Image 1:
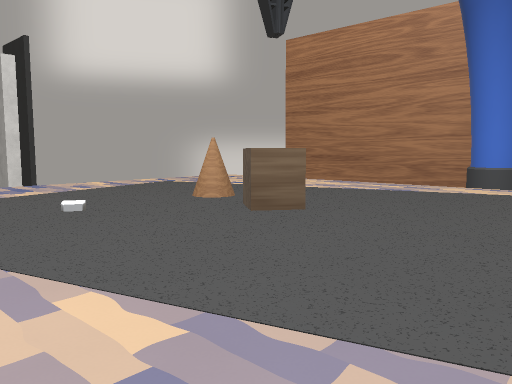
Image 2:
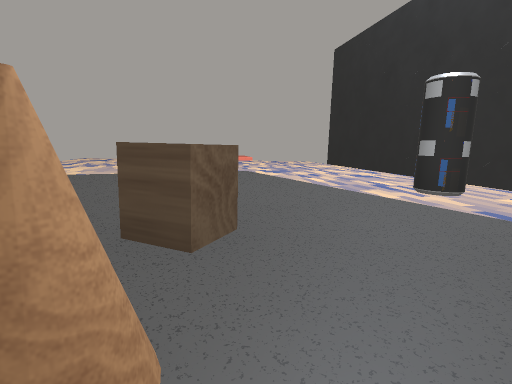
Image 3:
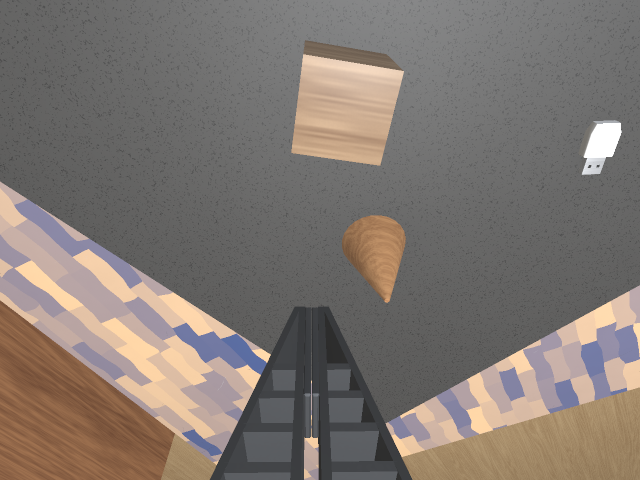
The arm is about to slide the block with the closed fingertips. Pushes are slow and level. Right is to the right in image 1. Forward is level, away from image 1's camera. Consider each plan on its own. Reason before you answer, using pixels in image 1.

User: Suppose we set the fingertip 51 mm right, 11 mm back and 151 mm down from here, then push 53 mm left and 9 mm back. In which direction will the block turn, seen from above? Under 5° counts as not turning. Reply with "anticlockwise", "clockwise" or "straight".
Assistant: Center of mass: [272, 177]
Path: [330, 197] to [274, 199]
Looking along the push, its line passes 19 mm right of the center of mass.
Pushing on the right turns it counterclockwise.
Answer: anticlockwise

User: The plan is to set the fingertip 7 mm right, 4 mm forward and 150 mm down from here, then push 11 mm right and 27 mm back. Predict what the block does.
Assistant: Center of mass: [272, 177]
Path: [282, 195] to [295, 198]
Looking along the push, its line passes 26 mm left of the center of mass.
Pushing on the left turns it clockwise.
Answer: It slides, and turns clockwise by about 30° (seen from above).

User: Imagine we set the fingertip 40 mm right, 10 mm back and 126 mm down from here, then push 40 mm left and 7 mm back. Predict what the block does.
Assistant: Center of mass: [272, 177]
Path: [317, 171] to [275, 171]
Looking along the push, its line passes 22 mm right of the center of mass.
Pushing on the right turns it counterclockwise.
Answer: It slides, and turns counterclockwise by about 30° (seen from above).

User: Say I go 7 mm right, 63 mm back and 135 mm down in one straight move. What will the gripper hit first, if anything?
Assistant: Path of the gripper's tip: [275, 35] to [287, 186]
Height above the table: 155 mm to 20 mm
After 117 mm, a finger hits the block at [288, 148].
Answer: The block

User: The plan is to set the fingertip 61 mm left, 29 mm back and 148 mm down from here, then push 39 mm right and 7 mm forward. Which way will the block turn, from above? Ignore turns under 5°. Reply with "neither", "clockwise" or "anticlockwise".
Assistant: Center of mass: [272, 177]
Path: [208, 197] to [251, 196]
Looking along the push, its line passes 19 mm left of the center of mass.
Pushing on the left turns it clockwise.
Answer: clockwise

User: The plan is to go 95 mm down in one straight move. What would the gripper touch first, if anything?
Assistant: Path of the gripper's tip: [275, 35] to [275, 138]
Height above the table: 155 mm to 60 mm
Nothing is in the way.
Answer: Nothing

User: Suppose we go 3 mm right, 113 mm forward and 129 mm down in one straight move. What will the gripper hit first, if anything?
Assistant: Path of the gripper's tip: [275, 35] to [273, 168]
Height above the table: 155 mm to 26 mm
Nothing is in the way.
Answer: Nothing
